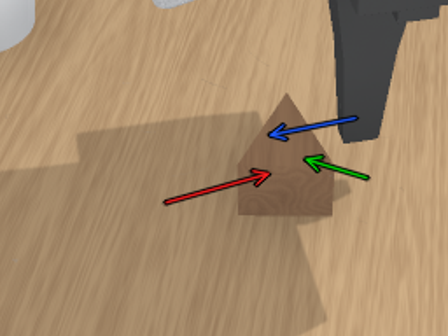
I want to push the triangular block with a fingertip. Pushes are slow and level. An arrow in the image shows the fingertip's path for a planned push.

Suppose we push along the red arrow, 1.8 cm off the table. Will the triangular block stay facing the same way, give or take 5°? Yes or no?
No
